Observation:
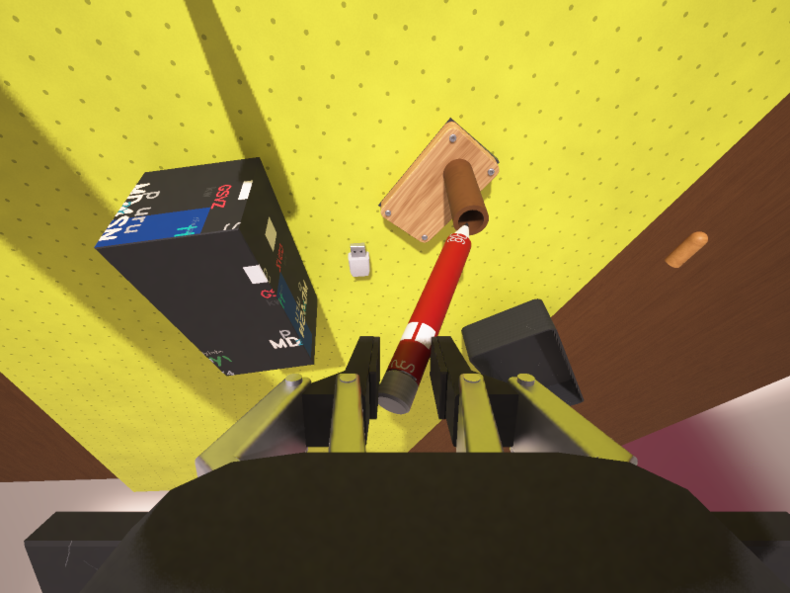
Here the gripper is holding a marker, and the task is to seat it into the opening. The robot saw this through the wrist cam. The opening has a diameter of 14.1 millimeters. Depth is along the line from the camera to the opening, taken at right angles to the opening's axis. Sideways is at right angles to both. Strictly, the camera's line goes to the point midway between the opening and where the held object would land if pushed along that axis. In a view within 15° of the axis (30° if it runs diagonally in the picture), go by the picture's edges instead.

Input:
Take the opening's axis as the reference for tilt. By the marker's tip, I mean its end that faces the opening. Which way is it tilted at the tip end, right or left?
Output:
right

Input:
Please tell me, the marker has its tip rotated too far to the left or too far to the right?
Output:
Too far to the right.

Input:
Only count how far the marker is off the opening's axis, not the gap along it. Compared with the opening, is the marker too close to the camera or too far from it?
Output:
Too close
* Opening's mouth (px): (471, 221)
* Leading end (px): (467, 223)
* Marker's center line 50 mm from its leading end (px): (440, 287)
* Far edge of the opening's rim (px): (473, 230)
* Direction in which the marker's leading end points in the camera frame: [0.37, -0.71, 0.60]
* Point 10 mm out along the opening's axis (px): (473, 231)
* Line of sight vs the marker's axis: 37°
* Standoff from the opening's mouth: 3.5 mm
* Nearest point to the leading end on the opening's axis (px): (471, 224)
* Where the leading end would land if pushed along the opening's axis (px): (466, 220)
